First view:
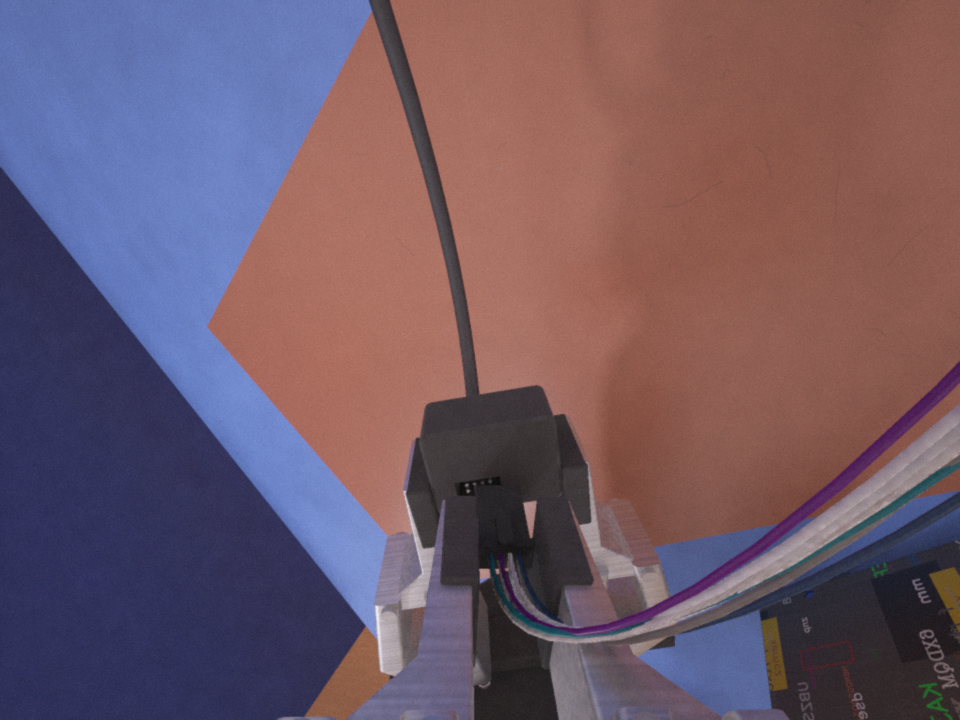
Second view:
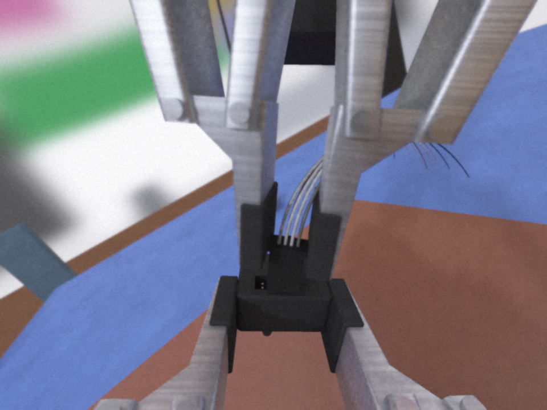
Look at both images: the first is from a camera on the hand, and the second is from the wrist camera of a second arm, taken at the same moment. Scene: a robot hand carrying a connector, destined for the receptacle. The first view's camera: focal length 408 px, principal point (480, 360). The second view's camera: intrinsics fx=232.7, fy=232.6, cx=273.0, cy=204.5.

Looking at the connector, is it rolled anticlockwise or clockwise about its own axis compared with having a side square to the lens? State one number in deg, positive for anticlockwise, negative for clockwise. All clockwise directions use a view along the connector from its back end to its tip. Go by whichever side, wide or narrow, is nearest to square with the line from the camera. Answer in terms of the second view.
-2
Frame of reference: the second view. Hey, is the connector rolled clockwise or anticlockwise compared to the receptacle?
Clockwise
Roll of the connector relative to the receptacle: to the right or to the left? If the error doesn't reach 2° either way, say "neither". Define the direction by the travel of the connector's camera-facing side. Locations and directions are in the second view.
Left
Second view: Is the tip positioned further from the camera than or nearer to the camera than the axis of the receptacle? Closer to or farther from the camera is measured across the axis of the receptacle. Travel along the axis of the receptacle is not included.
Nearer
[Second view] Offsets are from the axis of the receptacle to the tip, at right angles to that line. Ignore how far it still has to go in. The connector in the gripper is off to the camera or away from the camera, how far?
To the camera, 1 mm.
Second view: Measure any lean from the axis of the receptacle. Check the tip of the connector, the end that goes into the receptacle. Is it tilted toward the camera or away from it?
Away from it
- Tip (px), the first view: (497, 494)
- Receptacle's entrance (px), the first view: (479, 490)
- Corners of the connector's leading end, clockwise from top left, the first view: (475, 484), (519, 484), (517, 503), (474, 503)
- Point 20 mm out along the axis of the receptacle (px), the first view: (482, 557)
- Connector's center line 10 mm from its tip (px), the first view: (500, 526)
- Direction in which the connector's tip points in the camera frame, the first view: [-0.05, -0.45, 0.89]
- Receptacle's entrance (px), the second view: (271, 282)
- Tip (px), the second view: (283, 285)
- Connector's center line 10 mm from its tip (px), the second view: (286, 263)
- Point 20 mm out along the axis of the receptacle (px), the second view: (274, 234)
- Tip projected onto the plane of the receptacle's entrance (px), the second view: (283, 286)
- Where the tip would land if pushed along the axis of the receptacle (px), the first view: (496, 493)
